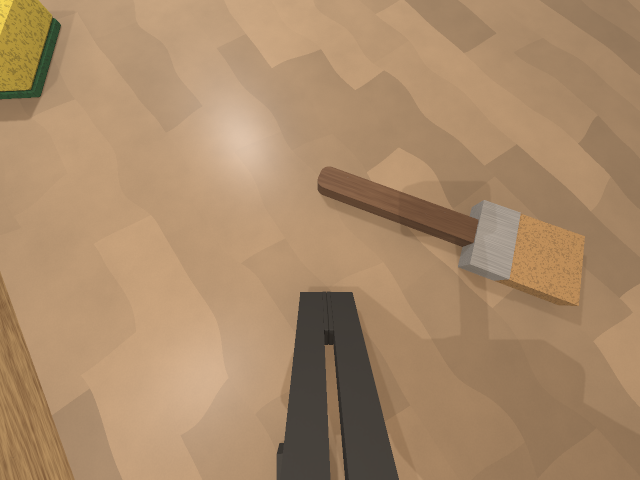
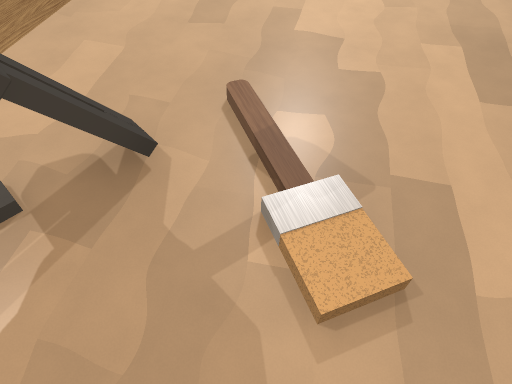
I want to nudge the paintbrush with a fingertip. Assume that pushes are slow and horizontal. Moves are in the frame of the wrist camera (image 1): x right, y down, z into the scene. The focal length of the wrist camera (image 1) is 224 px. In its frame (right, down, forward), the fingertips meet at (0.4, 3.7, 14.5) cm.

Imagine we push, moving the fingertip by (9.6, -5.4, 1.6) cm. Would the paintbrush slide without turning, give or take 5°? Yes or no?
No

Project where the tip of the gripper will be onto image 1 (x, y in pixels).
(459, 216)

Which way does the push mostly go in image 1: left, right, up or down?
right

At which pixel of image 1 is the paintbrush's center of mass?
(468, 232)
